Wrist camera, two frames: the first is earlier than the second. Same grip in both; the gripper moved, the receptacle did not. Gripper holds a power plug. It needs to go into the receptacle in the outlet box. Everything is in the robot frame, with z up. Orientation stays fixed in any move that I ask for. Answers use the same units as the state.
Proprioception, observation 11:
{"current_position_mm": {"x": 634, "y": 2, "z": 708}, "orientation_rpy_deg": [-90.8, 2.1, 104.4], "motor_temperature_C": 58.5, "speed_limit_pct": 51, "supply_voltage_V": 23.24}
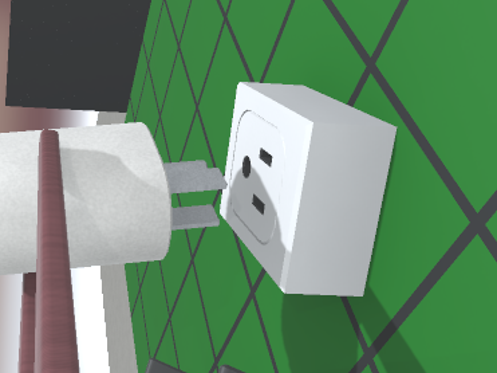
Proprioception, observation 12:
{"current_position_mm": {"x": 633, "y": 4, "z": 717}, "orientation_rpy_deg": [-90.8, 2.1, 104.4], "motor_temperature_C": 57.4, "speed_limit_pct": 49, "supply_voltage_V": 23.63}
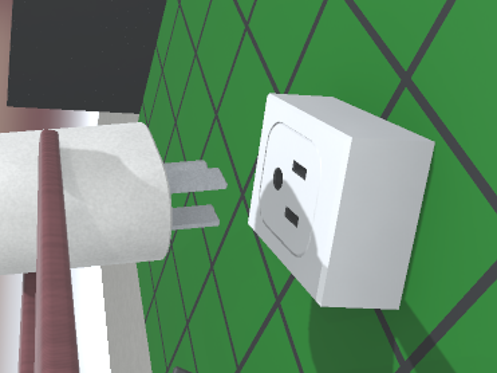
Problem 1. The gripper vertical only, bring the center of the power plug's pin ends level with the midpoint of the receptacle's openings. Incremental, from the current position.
{"x": 0, "y": 0, "z": -20}

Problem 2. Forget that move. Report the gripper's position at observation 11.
{"x": 634, "y": 2, "z": 708}

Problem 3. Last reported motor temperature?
57.4 C
